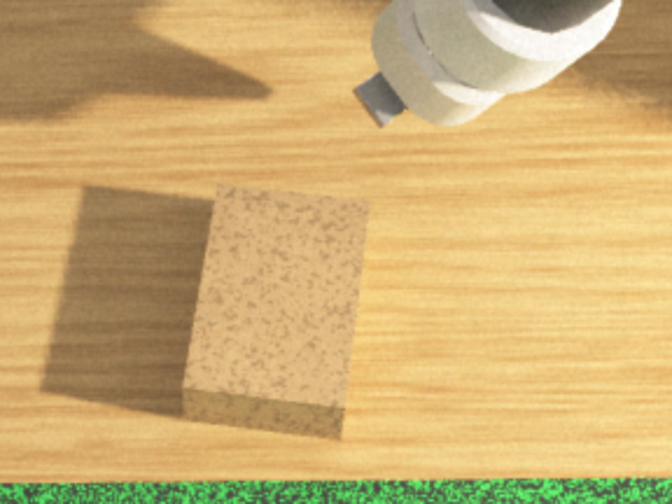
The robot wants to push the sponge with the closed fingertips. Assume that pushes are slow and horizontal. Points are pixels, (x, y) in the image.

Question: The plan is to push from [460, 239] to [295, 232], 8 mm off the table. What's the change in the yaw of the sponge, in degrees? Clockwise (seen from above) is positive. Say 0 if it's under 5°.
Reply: -25
